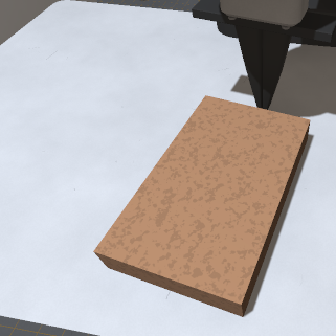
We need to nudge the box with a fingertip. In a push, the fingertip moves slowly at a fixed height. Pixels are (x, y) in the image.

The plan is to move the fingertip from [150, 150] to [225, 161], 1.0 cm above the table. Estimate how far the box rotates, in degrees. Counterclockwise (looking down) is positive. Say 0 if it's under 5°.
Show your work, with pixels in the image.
In the image, it goes mostly right.
The center of mass is at [220, 185].
The push's line passes above the center of mass.
Pushing right, above the center of mass, turns it clockwise.
Answer: -20
